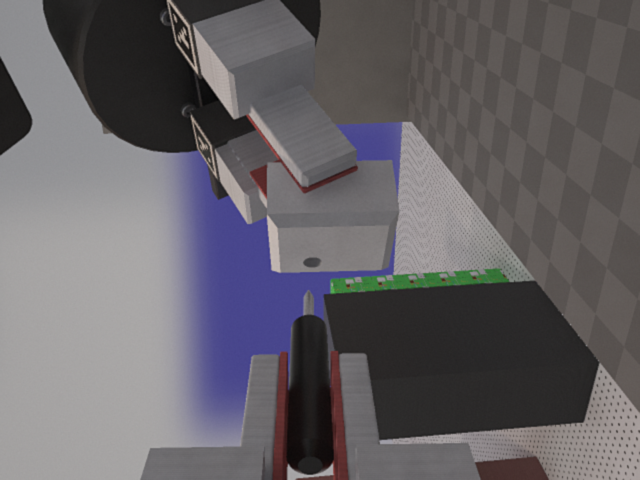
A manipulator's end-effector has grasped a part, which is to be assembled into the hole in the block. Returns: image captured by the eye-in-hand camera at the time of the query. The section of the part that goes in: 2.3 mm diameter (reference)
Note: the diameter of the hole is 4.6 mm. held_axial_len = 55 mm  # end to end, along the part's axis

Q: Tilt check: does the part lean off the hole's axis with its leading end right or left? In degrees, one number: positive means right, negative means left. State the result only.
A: 1
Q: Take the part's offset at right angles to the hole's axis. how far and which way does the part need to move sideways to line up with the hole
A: 1 mm right
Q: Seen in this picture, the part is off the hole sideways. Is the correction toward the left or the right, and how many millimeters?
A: Toward the right, 1 mm
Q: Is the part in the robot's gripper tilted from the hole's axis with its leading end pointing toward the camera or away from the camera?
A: away
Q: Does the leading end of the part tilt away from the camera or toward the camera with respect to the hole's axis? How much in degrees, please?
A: away, 30°
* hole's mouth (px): [312, 262]
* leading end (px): [308, 290]
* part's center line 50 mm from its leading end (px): [310, 444]
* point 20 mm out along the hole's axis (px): [315, 337]
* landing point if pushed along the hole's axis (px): [307, 261]
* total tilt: 30°
